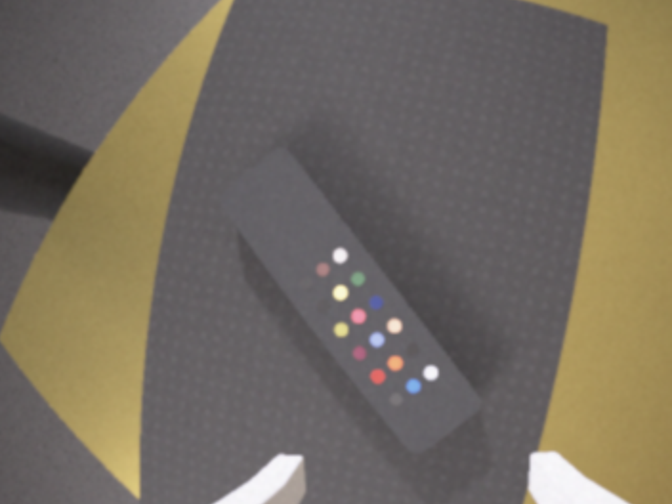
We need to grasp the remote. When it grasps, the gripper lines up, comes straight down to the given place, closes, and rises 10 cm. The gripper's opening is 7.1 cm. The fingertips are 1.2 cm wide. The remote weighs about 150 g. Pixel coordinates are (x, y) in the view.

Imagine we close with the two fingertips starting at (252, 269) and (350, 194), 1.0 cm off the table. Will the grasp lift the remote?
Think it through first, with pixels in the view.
Way in: clear.
The fingers overlap it by 1.0 cm from their tips.
Width at the pads: 4.9 cm
Once gripped, the pads press on it head-on.
Weight: about 150 g
Center of mass: (347, 298), 4.7 cm horizontally from the middle of where it's gripped
The pads can hold that.
Answer: Yes.
